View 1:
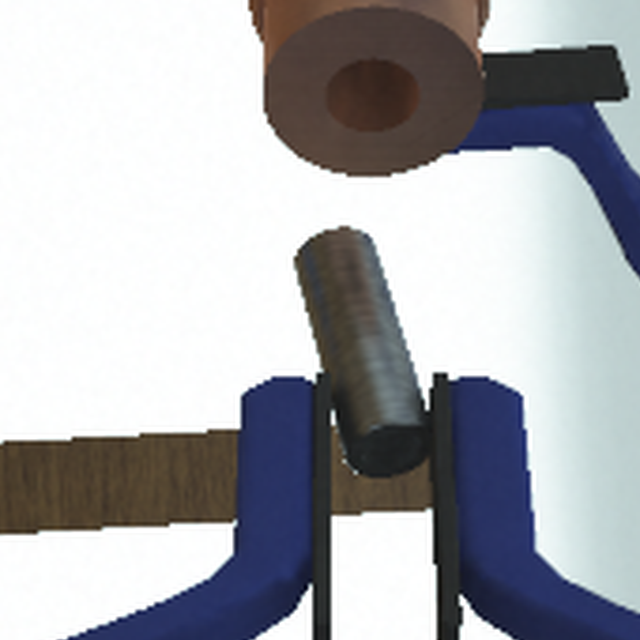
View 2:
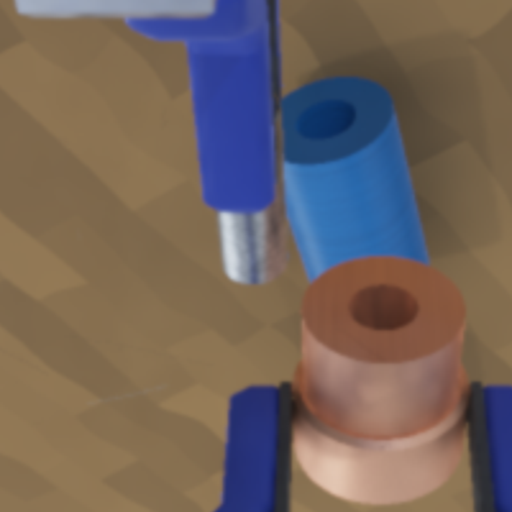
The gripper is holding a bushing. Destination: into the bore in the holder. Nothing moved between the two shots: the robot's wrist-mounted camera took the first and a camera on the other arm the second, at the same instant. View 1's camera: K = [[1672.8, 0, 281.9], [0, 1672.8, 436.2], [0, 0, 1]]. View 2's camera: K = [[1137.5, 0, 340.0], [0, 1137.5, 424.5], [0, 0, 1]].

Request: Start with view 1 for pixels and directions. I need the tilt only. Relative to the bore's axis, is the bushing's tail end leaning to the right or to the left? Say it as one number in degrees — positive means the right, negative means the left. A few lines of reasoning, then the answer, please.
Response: Tip at (335, 257)
20 mm back along its center line: (383, 422)
If it were straight, that would be at (336, 426)
The difference has a component of 47.5 px to the right
At about 11.65 px/mm, that's 47.5 / 11.65 = 4.1 mm
Its tail end leans asin(4.1 / 20) = 12° that way, so its tip points to the left
Answer: 12

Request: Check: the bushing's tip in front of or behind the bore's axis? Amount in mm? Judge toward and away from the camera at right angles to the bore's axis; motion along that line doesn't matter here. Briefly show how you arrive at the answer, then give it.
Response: View 1: tip at (335, 257), bore at (372, 96)
View 2: tip at (254, 257), bore at (383, 307)
Let g be the gap along the axis, d the offset away from view 1's camera, and s the offset to the right in view 1
s ≈ -3.5 mm
In view 1 it looks 14.6 mm out along the axis: 0.66 g + 0.75 d + 0.01 s = 14.6
In view 2 it looks -15.3 mm across the axis (right is positive): -1.0 d + 0.08 s = -15.3
Solving: g = 5.1 mm, d = 15.0 mm
Answer: Behind, 15.0 mm

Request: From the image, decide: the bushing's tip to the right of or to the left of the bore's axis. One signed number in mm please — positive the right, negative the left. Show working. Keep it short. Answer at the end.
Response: Tip at (335, 257), bore at (372, 96)
Gap along the axis ≈ 4.9 mm
Pushed straight in, it lands at (335, 219)
Its miss has a component of 38.7 px to the left
Scale that way ≈ 10.95 px/mm
Offset = 38.7 / 10.95 = 3.5 mm
Answer: -3.5
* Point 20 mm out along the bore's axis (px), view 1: (376, 262)
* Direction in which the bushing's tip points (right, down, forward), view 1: [-0.19, -0.77, 0.60]
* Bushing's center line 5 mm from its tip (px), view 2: (252, 229)
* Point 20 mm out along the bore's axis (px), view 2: (388, 163)
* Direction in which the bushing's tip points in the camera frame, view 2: [0.00, 0.52, 0.85]
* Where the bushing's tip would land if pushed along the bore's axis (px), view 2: (257, 290)

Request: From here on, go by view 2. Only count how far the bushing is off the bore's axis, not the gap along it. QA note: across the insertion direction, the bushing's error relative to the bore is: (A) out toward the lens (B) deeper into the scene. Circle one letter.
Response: B

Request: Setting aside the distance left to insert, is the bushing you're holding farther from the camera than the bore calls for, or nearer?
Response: Farther
